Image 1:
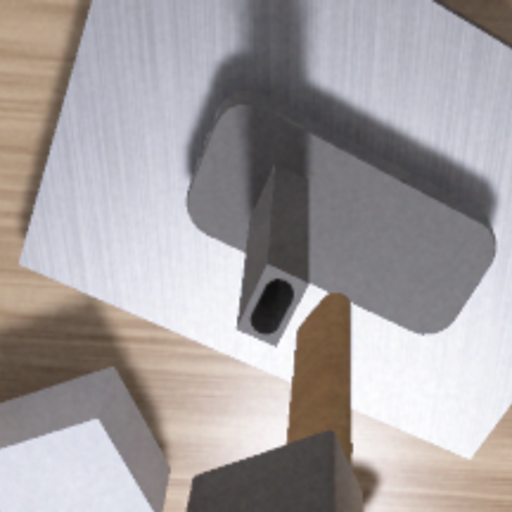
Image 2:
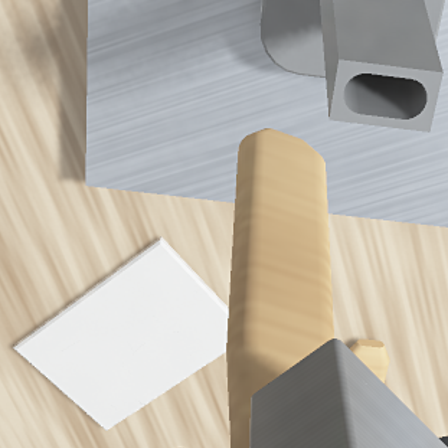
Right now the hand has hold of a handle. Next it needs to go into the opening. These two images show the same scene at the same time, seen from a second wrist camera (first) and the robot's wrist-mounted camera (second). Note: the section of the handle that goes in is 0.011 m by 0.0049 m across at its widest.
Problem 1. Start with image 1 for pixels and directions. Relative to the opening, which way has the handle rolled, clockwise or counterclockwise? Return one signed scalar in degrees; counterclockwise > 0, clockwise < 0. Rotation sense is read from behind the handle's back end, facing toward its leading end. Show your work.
Across its leading end, its midline runs from (317, 304) to (330, 315)
Matched to the opening, that would run from (315, 306) to (332, 313)
So it's rolled about 13° clockwise
Answer: -13

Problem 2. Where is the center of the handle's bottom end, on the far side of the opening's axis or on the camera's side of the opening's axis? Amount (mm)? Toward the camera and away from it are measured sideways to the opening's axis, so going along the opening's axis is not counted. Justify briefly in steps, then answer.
Image 1: leading end at (324, 309), opening at (272, 307)
Image 2: leading end at (282, 144), opening at (385, 96)
Let g be the gap along the axis, d the offset away from image 1's camera, and s the offset to the right in image 1
s ≈ 9.2 mm
In image 1 it looks -0.3 mm out along the axis: 0.45 g + 0.89 d - 0.05 s = -0.3
In image 2 it looks -13.5 mm across the axis (right is positive): 1.0 d - 0.08 s = -13.5
Solving: g = 25.6 mm, d = -12.8 mm
Answer: 12.8 mm to the camera's side

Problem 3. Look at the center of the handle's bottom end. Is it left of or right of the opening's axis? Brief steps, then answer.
Leading end at (324, 309), opening at (272, 307)
Gap along the axis ≈ 26.1 mm
Pushed straight in, it lands at (322, 243)
Its miss has a component of 48.6 px right
Scale that way ≈ 5.27 px/mm
Offset = 48.6 / 5.27 = 9.2 mm
Answer: right

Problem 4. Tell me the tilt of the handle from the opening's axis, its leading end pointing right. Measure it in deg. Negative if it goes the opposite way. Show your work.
Leading end at (324, 309)
30 mm back along its center line: (319, 407)
If it were straight, that would be at (326, 411)
The difference has a component of 7.3 px left
At about 7.22 px/mm, that's 7.3 / 7.22 = 1.0 mm
Its back end leans asin(1.0 / 30) = 2° that way, so its leading end points right
Answer: 2
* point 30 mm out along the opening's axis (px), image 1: (266, 389)
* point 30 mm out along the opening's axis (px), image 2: (402, 196)
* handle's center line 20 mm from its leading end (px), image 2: (281, 229)
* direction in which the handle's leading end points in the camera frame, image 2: [0.00, -0.71, 0.71]
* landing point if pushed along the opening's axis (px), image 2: (281, 62)

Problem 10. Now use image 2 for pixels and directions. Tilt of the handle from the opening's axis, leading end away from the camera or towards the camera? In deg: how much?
2 deg towards

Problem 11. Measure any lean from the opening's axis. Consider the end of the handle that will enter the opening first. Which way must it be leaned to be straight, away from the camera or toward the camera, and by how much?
Away from the camera, 2°
